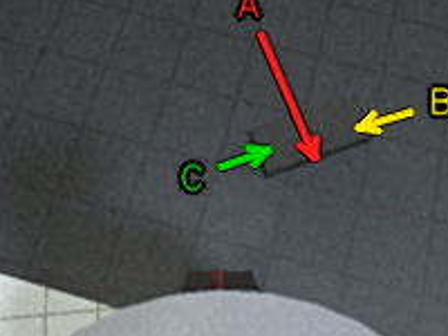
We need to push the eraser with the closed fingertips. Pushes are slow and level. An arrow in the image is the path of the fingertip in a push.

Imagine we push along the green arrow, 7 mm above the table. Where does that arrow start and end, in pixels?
From (220, 167) to (268, 150)

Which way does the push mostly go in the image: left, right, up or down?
right

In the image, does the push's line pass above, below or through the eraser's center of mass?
Through it

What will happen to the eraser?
It slides along with almost no turn.
